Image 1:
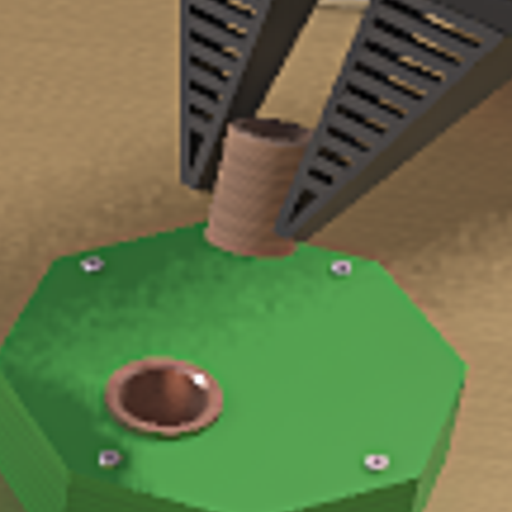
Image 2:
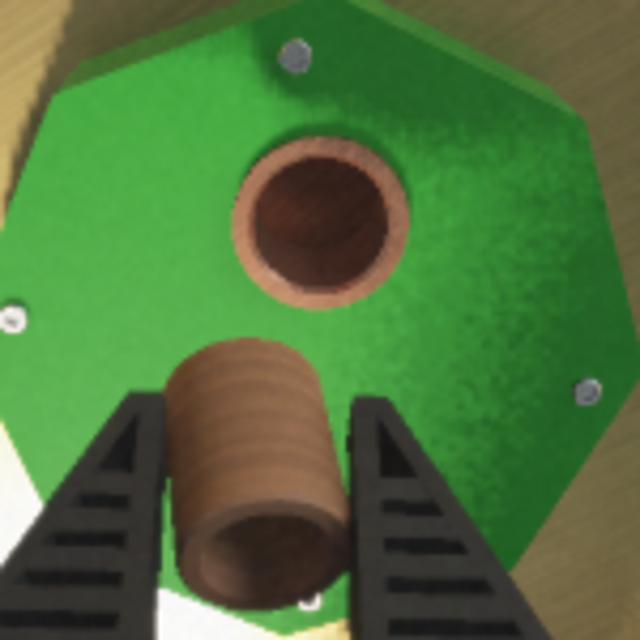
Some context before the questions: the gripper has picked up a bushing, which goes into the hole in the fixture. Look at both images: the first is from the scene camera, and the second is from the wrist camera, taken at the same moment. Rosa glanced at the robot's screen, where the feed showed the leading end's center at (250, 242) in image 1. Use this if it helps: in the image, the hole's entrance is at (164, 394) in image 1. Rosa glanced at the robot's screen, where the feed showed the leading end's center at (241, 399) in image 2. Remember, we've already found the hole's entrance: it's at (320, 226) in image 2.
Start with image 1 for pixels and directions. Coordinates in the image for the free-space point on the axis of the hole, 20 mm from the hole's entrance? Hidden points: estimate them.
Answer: (175, 316)
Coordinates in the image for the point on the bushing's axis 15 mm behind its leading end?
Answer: (267, 166)
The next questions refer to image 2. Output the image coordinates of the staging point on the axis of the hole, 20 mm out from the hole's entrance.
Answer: (326, 275)
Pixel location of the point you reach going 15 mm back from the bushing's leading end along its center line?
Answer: (258, 503)
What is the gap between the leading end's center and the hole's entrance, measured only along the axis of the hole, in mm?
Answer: 38.9
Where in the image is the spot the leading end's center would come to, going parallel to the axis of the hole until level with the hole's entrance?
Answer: (247, 279)
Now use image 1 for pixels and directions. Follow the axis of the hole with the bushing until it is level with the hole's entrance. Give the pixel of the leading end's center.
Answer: (225, 398)
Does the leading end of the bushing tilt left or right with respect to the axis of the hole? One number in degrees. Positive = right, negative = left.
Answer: -3.5
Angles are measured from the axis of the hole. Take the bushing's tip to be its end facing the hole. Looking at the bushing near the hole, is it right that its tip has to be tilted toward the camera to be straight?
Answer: No
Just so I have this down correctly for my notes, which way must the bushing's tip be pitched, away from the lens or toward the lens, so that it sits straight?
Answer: Away
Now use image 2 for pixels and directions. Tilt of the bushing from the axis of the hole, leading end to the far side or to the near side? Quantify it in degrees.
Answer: 18.5° to the near side
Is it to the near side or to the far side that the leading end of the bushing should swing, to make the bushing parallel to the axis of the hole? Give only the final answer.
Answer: far side
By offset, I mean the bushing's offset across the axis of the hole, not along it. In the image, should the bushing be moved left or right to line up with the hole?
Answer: Right
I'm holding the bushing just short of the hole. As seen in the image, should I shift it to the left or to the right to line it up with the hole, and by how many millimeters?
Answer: To the right, 9.9 mm
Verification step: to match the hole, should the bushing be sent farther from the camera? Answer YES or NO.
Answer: NO
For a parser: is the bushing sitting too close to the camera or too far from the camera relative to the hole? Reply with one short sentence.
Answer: It is too far from the camera.
